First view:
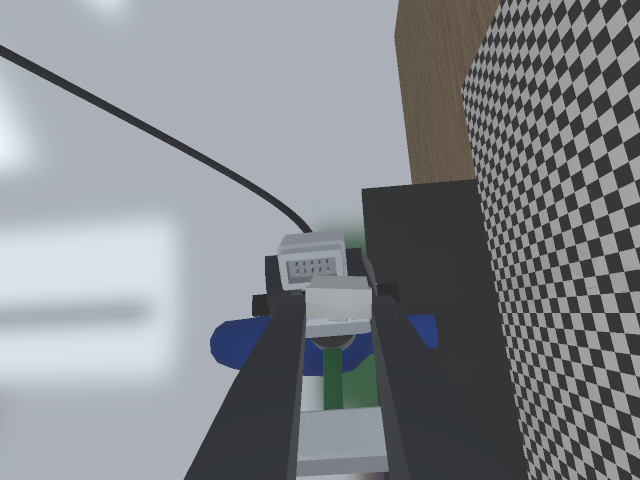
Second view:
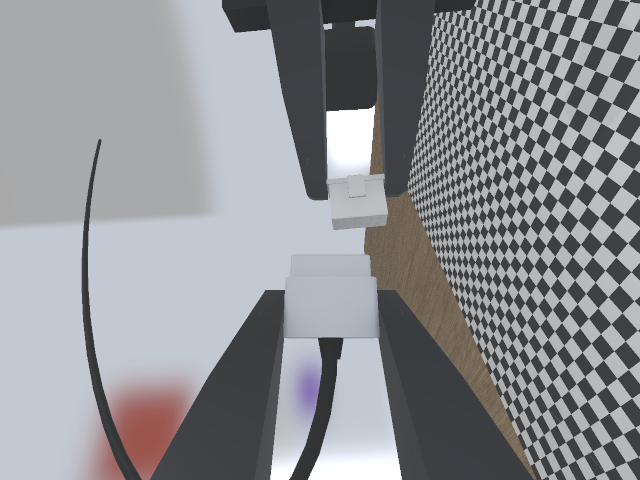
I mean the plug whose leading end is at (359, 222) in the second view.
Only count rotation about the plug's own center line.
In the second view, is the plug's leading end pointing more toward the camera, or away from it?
toward
